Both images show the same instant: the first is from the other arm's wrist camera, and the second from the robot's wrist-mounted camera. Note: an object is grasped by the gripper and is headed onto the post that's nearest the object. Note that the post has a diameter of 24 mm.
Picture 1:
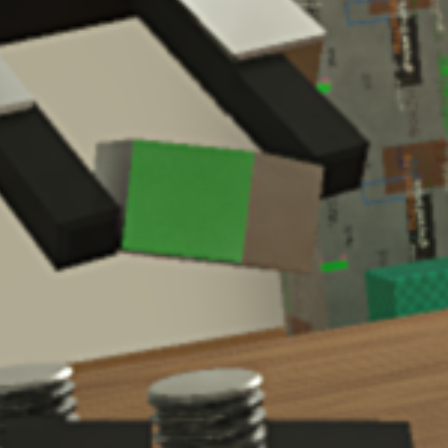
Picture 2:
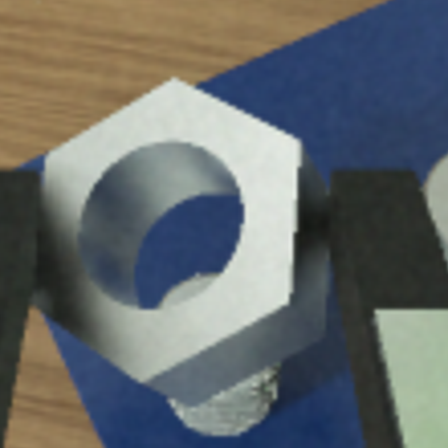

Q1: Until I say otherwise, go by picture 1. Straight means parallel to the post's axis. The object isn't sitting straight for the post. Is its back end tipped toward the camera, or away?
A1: Away

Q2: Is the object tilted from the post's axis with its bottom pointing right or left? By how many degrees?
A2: left, 13°

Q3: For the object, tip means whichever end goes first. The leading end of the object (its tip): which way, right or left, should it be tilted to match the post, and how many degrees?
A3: Right, 13°

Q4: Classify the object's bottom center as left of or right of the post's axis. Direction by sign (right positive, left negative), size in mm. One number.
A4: 1.6

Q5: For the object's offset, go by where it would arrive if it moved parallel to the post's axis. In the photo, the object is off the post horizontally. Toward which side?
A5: The right side

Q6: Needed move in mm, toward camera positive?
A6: -3.4 mm
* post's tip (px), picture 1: [203, 381]
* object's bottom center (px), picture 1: [197, 261]
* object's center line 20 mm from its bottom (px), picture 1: [208, 156]
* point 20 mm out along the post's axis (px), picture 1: [191, 282]
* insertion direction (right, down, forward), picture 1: [0.11, 0.96, 0.27]
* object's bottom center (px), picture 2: [207, 266]
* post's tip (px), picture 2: [214, 334]
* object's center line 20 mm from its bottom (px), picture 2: [159, 224]
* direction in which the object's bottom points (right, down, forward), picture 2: [0.33, 0.34, 0.88]
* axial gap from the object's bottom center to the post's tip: 24.6 mm
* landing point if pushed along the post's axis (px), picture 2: [214, 313]
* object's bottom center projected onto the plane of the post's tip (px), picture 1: [212, 384]
